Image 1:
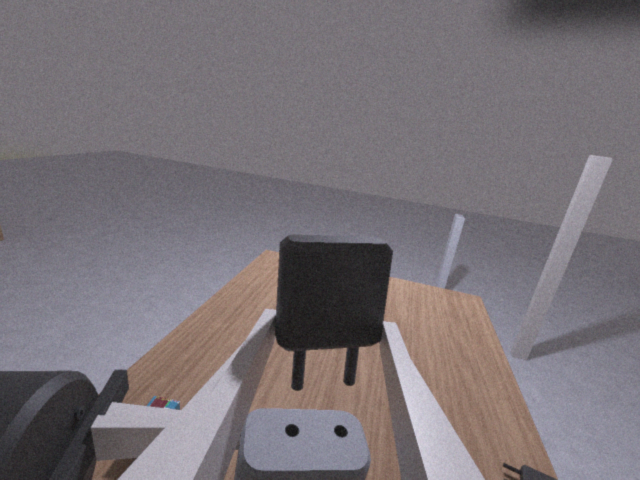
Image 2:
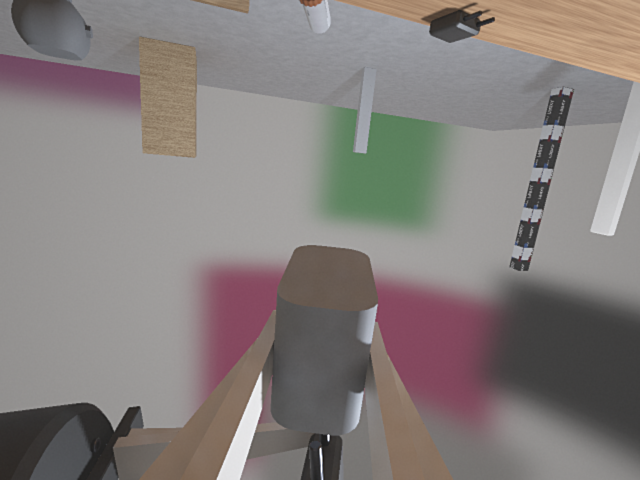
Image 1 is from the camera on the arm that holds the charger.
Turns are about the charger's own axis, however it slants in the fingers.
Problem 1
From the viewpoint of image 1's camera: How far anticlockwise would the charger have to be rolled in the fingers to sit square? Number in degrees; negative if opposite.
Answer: -18
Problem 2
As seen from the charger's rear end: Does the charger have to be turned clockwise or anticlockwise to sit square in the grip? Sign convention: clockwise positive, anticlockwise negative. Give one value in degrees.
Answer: +18
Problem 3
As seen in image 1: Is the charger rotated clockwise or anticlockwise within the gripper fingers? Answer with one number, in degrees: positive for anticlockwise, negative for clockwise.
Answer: +18
